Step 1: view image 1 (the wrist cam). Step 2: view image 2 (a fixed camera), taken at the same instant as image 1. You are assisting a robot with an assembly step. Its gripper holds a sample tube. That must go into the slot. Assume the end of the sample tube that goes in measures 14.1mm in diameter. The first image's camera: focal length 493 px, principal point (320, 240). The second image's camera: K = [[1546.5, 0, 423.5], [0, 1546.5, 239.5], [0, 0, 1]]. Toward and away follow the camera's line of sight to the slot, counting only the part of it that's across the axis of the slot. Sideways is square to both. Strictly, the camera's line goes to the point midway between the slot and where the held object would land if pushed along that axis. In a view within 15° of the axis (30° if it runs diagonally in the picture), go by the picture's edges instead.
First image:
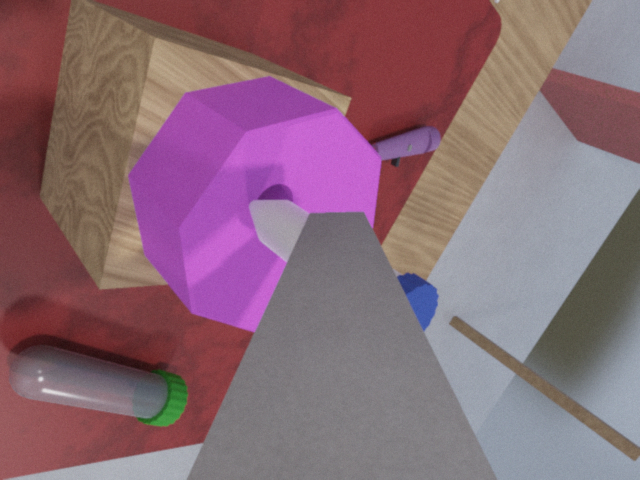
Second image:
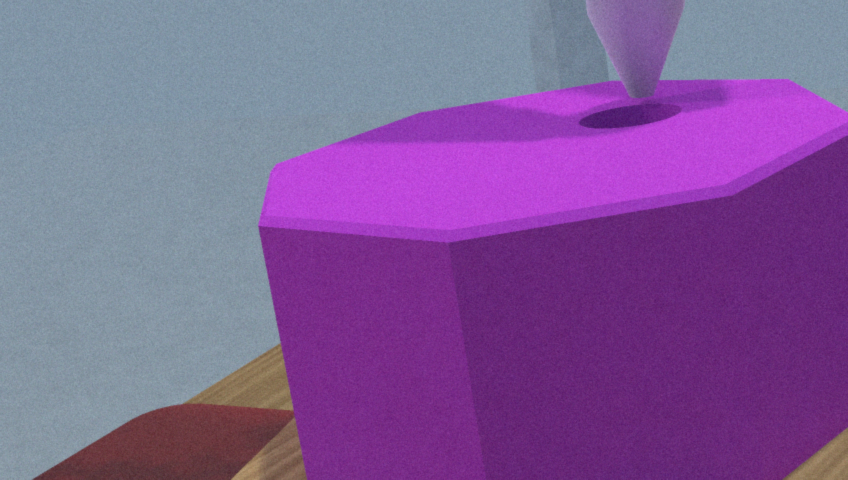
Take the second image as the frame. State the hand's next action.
Swing the sample tube's rear end 3 degrees left, pivoting on its tip. Shift the sample tube 2.0 mm left and 8.3 mm toward the camera. Then push it straight in.
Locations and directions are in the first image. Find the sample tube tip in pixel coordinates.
(254, 205)
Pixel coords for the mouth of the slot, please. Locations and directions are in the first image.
(274, 205)
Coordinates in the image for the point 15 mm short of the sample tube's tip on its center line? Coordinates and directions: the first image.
(282, 226)
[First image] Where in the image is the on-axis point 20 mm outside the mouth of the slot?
(313, 235)
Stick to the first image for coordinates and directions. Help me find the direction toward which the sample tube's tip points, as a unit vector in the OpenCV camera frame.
[-0.62, -0.43, 0.65]
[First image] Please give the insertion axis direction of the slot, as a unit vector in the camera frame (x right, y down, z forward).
[-0.62, -0.48, 0.62]
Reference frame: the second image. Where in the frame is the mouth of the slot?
(630, 115)
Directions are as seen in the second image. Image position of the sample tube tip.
(641, 95)
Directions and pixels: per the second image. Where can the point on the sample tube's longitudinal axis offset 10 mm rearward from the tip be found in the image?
(637, 27)
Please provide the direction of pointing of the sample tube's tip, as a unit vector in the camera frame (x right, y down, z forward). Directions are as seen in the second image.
[0.10, 0.96, 0.25]
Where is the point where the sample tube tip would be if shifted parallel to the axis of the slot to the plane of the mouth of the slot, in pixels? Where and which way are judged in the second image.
(642, 102)
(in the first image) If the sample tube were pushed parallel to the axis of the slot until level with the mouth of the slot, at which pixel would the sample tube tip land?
(252, 204)
